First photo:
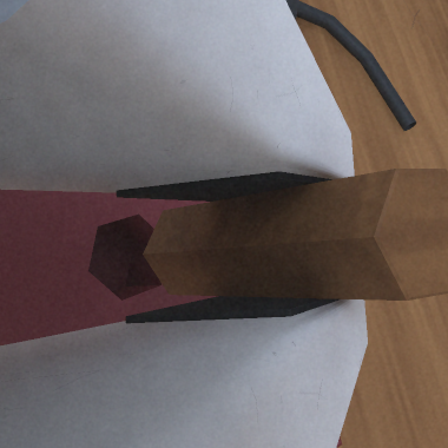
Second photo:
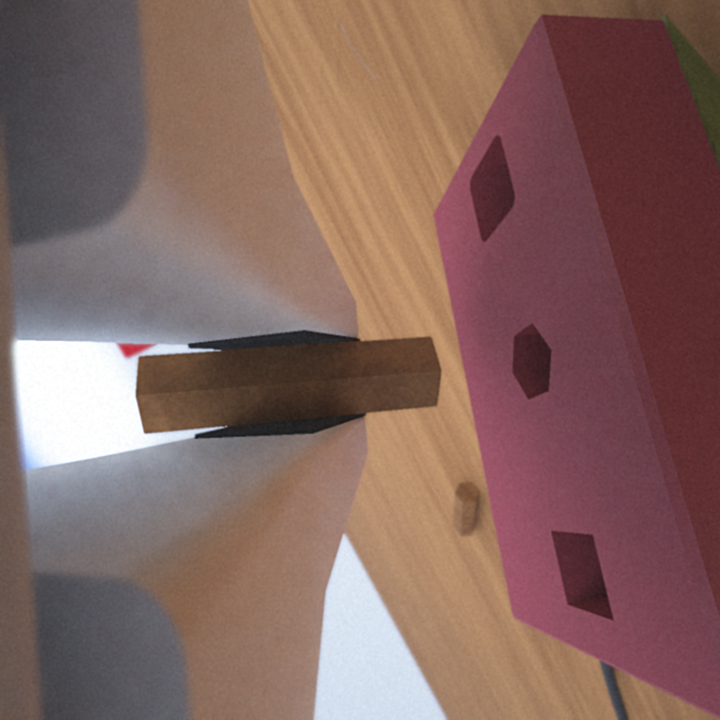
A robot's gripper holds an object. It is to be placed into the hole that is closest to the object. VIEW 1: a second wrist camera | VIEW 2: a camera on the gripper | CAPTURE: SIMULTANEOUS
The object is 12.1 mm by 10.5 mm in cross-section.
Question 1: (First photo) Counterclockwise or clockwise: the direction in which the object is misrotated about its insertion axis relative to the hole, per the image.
clockwise
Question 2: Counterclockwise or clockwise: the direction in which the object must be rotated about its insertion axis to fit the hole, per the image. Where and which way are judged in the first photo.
counterclockwise
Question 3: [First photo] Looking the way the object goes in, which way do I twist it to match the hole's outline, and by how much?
Counterclockwise, 14°
